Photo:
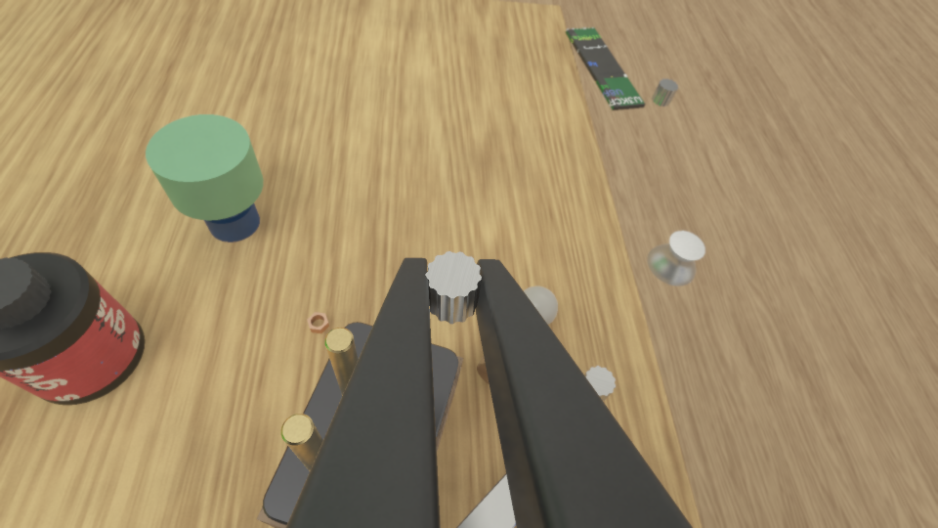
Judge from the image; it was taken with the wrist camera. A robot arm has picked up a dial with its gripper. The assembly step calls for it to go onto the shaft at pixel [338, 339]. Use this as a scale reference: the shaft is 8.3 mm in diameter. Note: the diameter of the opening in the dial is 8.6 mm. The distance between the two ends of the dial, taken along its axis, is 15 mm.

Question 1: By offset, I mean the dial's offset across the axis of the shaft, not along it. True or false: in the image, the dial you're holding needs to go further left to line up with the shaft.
True
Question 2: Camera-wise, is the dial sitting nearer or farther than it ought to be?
farther
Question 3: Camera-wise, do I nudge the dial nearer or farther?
nearer
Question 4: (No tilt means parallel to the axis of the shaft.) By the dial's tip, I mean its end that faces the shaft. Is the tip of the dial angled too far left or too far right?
Too far right
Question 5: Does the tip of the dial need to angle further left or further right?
Further left
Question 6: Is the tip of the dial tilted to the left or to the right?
The tip is tilted to the right.
